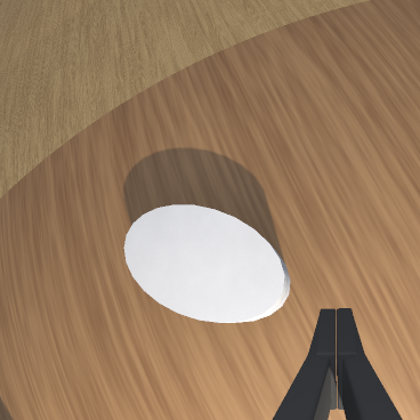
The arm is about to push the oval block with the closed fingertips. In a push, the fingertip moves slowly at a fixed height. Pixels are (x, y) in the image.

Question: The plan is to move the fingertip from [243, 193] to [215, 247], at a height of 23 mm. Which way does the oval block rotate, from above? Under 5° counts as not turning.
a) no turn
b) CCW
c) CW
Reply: c
